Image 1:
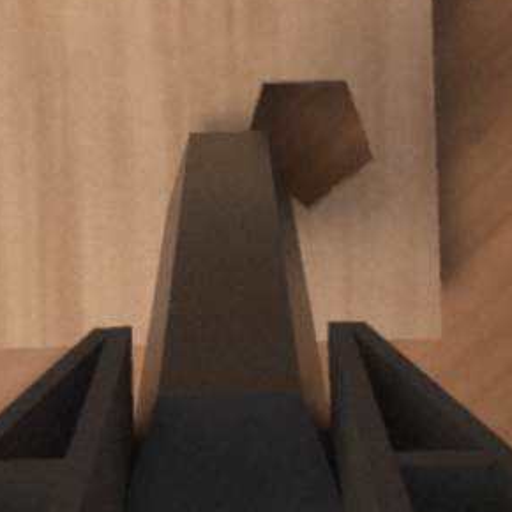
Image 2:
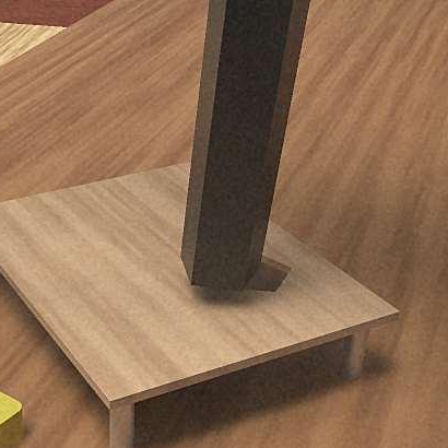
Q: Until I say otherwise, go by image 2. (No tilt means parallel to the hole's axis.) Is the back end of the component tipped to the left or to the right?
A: right
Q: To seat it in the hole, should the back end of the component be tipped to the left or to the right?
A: left
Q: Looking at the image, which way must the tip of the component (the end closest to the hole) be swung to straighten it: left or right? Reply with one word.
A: right
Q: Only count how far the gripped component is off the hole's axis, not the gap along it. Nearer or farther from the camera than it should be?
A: nearer
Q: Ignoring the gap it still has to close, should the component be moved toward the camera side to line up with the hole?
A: No
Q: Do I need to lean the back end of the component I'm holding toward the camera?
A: No.
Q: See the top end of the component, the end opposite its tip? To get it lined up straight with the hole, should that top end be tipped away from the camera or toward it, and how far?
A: Away from the camera, 4.3 degrees.
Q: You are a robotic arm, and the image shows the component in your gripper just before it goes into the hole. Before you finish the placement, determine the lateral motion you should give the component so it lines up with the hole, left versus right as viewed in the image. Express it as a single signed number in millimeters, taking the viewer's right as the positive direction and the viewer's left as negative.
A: +6.7 mm
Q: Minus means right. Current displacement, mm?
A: 6.7 mm
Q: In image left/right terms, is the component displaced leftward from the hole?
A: Yes
